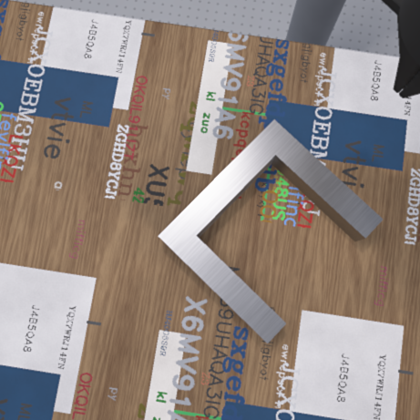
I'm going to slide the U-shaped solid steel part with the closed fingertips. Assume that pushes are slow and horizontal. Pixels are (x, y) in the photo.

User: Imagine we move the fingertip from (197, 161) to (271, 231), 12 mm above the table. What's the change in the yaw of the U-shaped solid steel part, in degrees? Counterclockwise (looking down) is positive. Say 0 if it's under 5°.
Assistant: 0
